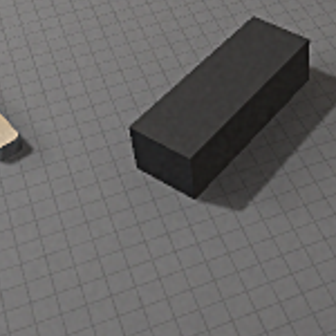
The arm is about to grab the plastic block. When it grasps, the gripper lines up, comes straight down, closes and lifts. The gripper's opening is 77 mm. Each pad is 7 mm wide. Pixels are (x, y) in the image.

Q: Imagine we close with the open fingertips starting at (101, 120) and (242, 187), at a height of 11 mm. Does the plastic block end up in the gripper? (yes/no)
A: yes
